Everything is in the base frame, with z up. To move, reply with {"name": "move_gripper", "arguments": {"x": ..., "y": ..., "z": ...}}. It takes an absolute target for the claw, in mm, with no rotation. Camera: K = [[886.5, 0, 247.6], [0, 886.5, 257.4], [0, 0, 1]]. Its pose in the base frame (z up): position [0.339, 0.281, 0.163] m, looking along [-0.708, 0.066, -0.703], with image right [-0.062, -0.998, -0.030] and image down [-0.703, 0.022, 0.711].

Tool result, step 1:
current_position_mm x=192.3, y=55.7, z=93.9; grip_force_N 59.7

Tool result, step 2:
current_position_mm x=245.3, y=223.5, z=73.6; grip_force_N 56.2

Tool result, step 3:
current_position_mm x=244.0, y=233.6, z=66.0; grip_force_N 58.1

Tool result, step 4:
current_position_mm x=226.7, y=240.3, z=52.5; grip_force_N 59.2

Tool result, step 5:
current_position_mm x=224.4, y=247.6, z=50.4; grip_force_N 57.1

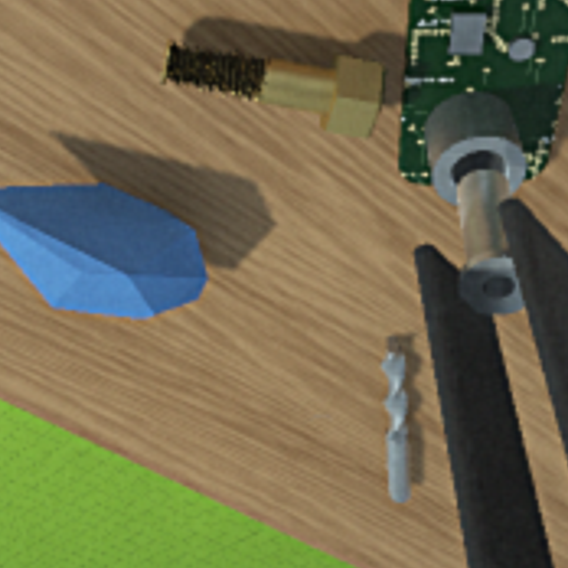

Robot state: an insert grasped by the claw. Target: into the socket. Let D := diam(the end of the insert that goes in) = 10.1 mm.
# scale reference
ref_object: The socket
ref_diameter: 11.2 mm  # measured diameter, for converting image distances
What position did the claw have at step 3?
x=244.0, y=233.6, z=66.0
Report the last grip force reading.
57.1 N
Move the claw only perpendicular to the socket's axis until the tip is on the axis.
{"name": "move_gripper", "arguments": {"x": 219.5, "y": 246.1, "z": 50.4}}
